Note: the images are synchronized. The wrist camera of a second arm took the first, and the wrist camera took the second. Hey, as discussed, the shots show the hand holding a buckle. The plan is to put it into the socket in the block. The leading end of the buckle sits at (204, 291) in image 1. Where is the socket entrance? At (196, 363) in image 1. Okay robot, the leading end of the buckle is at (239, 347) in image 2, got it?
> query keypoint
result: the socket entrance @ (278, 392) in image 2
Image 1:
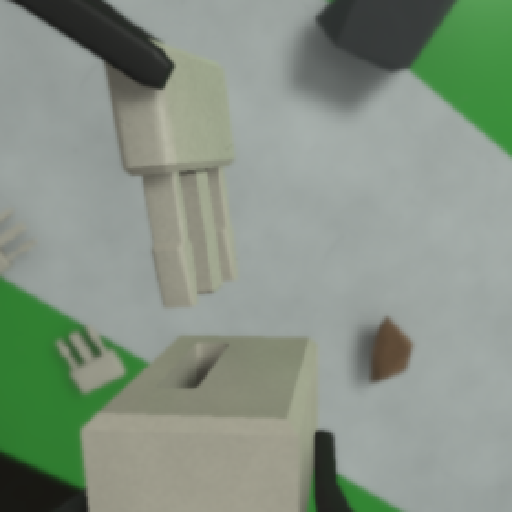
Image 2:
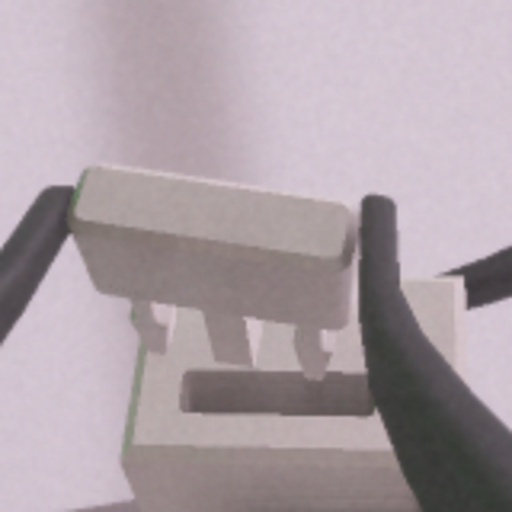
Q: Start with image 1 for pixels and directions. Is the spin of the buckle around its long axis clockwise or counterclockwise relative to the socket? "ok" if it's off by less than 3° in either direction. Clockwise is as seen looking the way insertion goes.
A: Clockwise
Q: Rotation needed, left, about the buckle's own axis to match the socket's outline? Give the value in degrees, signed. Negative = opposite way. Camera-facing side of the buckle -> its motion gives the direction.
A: -7.8
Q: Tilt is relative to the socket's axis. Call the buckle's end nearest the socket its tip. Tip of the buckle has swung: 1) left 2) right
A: 2
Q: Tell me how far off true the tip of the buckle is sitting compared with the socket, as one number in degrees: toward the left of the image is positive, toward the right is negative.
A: -6.0°
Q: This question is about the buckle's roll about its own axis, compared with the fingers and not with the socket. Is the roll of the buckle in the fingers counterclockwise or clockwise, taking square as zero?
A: Clockwise
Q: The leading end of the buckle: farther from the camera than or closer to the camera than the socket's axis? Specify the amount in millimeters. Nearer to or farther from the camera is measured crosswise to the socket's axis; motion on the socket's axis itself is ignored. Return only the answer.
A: 3.7 mm farther
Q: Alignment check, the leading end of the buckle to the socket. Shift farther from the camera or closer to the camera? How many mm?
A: 3.7 mm closer
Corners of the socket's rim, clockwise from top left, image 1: (196, 342), (230, 343), (196, 388), (154, 387)
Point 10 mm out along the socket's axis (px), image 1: (193, 298)
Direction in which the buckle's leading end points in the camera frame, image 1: [0.10, 0.95, 0.28]
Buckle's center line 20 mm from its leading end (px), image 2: (224, 274)
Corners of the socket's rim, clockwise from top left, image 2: (183, 368), (376, 372), (376, 417), (177, 413)
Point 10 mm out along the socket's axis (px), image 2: (272, 354)
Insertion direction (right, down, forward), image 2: [0.01, 0.65, 0.76]
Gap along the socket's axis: 10.3 mm
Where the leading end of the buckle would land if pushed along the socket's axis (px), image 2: (246, 386)
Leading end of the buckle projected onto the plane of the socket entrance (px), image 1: (206, 356)
